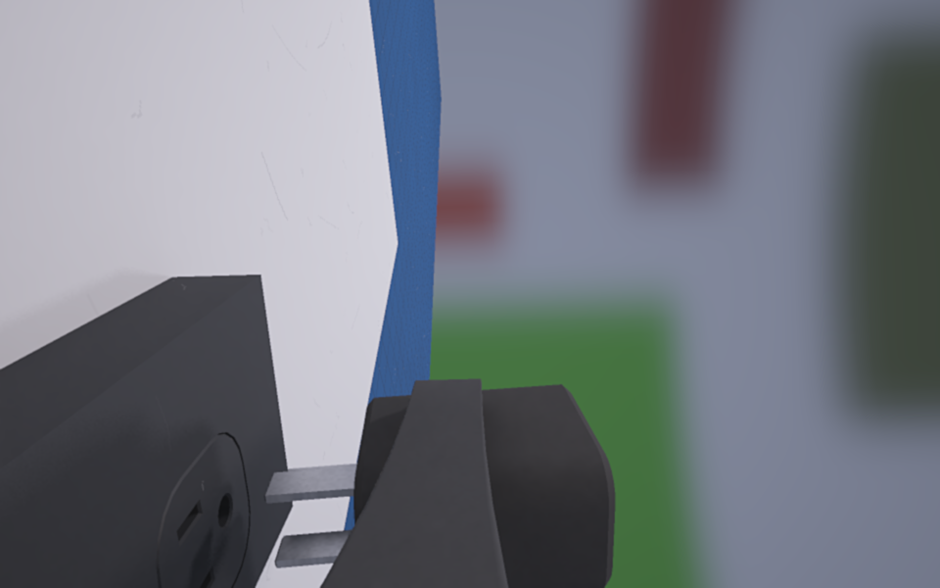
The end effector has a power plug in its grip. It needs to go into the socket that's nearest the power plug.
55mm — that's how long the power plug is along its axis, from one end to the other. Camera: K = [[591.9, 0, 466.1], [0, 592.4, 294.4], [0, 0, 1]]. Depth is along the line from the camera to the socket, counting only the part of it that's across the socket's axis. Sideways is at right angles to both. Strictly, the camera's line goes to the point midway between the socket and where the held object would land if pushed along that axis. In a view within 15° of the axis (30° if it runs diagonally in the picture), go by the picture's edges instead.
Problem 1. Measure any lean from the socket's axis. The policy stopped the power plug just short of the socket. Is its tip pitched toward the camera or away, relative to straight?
Its tip is pitched toward the camera.

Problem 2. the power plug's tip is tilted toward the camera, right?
yes

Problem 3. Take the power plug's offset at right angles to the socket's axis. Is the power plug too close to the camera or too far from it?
Too far

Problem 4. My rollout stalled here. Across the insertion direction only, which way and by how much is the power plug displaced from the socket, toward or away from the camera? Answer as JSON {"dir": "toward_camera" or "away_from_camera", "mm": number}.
{"dir": "away_from_camera", "mm": 7.0}

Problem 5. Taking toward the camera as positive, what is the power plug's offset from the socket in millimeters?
-7.0 mm

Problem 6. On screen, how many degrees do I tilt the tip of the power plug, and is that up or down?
3°, up

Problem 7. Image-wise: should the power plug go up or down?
Down
